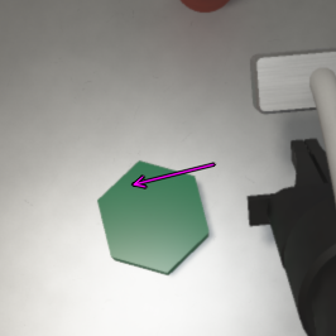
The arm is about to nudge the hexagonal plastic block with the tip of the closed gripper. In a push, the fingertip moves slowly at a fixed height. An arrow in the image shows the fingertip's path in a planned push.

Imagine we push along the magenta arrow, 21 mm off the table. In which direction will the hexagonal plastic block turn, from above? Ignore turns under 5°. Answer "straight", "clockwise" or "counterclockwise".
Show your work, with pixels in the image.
The push goes from [213, 164] to [134, 184].
In the image, it goes mostly left.
The center of mass is at [154, 219].
The push's line passes above the center of mass.
Pushing left, above the center of mass, turns it counterclockwise.
Answer: counterclockwise
